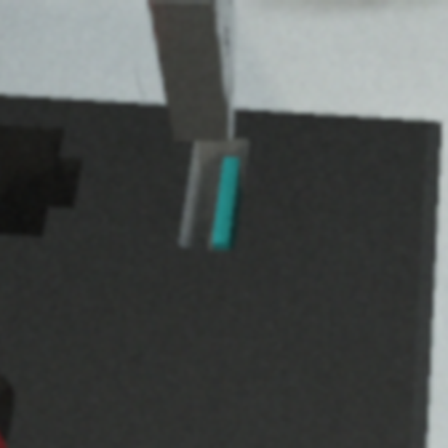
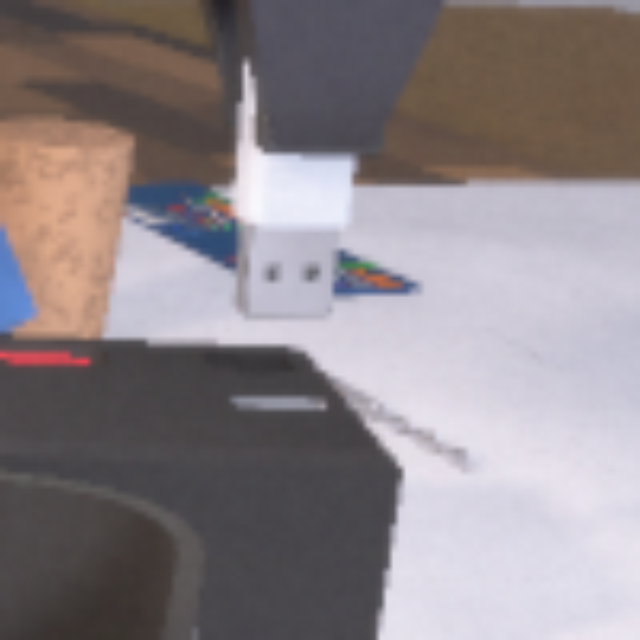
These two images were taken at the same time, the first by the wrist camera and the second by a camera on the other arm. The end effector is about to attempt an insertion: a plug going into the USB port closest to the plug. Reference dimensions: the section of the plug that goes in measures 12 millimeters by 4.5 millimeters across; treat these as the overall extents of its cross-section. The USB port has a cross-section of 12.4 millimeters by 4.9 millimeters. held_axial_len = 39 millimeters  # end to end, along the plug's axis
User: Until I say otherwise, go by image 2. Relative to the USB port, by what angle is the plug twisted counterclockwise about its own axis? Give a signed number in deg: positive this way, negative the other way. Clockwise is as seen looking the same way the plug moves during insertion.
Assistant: 4
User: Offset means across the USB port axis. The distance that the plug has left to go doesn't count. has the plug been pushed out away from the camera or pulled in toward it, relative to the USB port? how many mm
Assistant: pulled in toward the camera, 1.0 mm
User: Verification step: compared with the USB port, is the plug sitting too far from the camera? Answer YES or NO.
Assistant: NO
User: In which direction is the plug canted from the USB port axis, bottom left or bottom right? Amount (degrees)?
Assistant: right, 2°
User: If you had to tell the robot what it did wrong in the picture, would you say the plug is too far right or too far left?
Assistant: I'd say it's too far left.
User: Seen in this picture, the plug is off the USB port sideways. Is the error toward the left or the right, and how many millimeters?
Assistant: Toward the left, 1.1 mm
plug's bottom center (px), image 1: [205, 79]
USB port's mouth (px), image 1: [215, 191]
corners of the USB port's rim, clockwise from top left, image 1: [196, 136], [249, 139], [235, 250], [179, 246]
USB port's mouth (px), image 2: [279, 403]
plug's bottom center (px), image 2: [282, 311]
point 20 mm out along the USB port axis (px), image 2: [297, 255]
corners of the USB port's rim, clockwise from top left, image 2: [229, 395], [320, 398], [329, 410], [237, 407]
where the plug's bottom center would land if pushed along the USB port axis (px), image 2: [270, 404]
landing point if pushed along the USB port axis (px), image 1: [220, 204]
